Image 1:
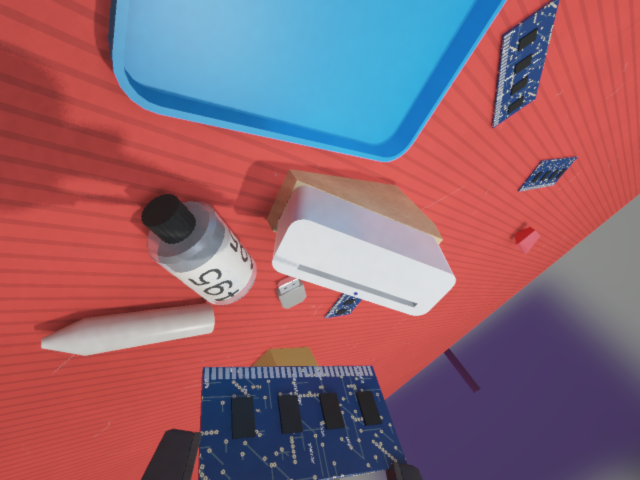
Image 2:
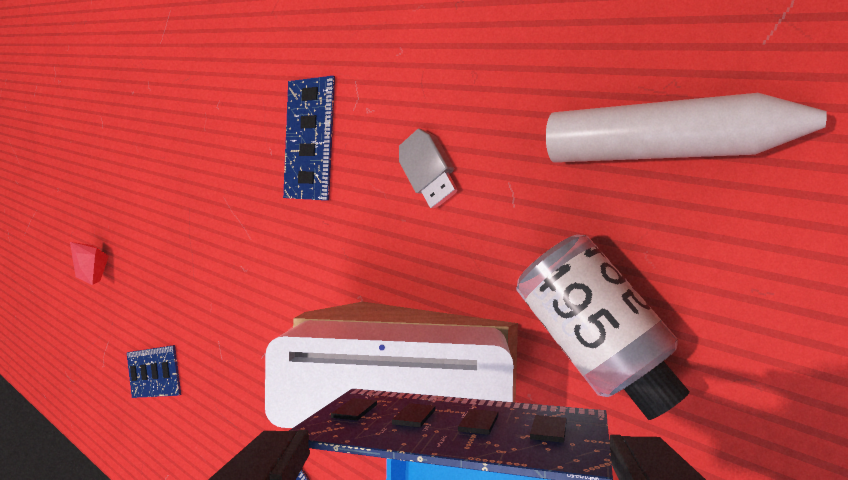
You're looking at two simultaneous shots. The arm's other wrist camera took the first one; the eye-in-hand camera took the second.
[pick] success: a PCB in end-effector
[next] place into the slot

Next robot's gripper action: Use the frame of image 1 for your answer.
Swing the PCB's rear end 11 degrees left and 7 degrees to the near side, pivoting on its leading end. Roll it 2 degrees clockwise, as seen from its rear end. Move the PCB 27.0 mm right and 10.4 mm to the far side. Then guide it straight in.
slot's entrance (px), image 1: (360, 287)
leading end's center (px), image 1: (296, 366)
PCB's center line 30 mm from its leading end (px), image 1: (315, 470)
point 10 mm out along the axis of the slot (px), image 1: (363, 303)
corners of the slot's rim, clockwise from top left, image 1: (299, 263), (418, 303), (414, 307), (296, 269)
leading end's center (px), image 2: (469, 401)
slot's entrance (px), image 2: (381, 360)
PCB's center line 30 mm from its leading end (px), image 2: (432, 454)
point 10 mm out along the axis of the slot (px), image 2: (376, 369)
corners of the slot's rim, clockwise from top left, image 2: (289, 351), (477, 360), (477, 370), (288, 361)
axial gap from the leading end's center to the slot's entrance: 45.5 mm
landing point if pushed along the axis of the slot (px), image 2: (469, 352)
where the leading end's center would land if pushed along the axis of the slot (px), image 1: (300, 274)
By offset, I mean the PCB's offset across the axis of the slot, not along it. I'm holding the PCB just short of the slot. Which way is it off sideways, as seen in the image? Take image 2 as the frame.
Right.
